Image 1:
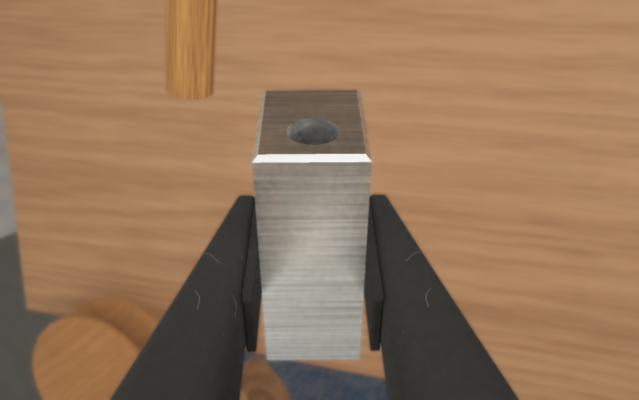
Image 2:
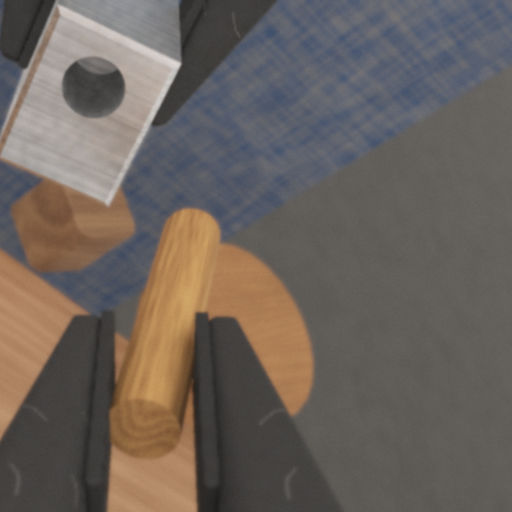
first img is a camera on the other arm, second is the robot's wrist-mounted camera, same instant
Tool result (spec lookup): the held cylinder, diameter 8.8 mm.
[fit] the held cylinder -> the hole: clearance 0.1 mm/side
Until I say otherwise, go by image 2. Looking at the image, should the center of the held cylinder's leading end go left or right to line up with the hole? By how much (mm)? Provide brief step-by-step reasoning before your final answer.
Tip at (191, 234), hole at (93, 87)
Gap along the axis ≈ 0.8 mm
Pushed straight in, it lands at (191, 232)
Its miss has a component of 103.6 px right
Scale that way ≈ 6.77 px/mm
Offset = 103.6 / 6.77 = 15.3 mm
Answer: Left, 15.3 mm
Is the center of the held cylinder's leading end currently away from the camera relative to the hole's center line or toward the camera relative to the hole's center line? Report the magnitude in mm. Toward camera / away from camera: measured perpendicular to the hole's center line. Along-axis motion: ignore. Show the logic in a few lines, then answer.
Image 2: tip at (191, 234), hole at (93, 87)
Image 1: tip at (189, 89), hole at (313, 131)
Let g be the gap along the axis, d the offset away from image 2's camera, and s the offset to the right in image 2
s ≈ 15.3 mm
In image 2 it looks 18.7 mm out along the axis: 0.35 g + 0.93 d - 0.14 s = 18.7
In image 1 it looks 7.7 mm out along the axis: 0.87 g + 0.45 d - 0.2 s = 7.7
Solving: g = 1.0 mm, d = 22.0 mm
Answer: Away, 22.0 mm
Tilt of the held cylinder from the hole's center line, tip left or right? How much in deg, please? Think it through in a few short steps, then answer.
Tip at (191, 234)
30 mm back along its center line: (164, 343)
If it were straight, that would be at (197, 345)
The difference has a component of 32.8 px left
At about 7.8 px/mm, that's 32.8 / 7.8 = 4.2 mm
Its back end leans asin(4.2 / 30) = 8° that way, so its tip points right
Answer: Right, 8 degrees
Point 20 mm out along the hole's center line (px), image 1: (312, 13)
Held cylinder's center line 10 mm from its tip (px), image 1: (190, 37)
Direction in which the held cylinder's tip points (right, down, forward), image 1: [-0.13, 0.84, 0.53]
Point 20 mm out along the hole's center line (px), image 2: (83, 144)
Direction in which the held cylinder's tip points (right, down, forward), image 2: [0.16, -0.54, 0.83]
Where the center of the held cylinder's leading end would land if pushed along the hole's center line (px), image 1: (190, 93)
